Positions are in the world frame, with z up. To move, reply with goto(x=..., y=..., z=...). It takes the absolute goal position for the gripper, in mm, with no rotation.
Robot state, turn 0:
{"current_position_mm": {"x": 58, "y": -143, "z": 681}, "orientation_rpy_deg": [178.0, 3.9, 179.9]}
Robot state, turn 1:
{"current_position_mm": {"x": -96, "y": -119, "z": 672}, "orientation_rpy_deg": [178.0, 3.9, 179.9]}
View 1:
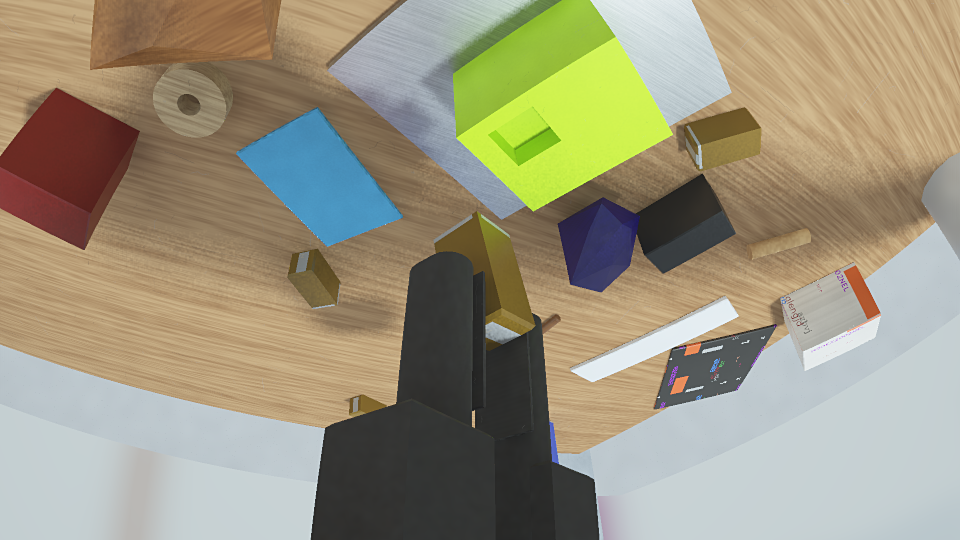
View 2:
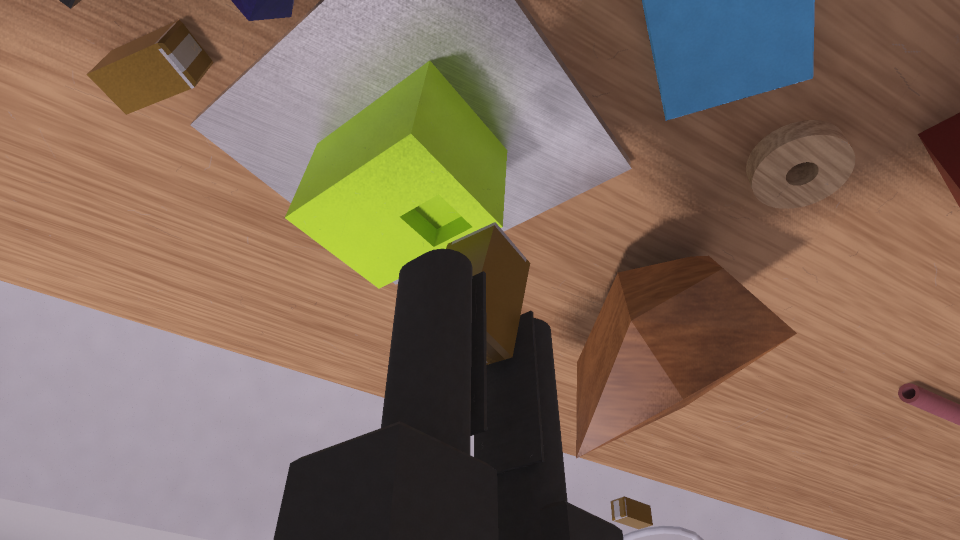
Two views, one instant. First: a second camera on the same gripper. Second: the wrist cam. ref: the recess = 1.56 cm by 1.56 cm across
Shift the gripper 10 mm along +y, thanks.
goto(x=-96, y=-109, z=672)
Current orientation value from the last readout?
[178.0, 3.9, 179.9]
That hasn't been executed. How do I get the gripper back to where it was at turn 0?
goto(x=58, y=-143, z=681)
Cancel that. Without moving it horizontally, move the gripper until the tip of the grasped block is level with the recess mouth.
goto(x=-96, y=-119, z=648)
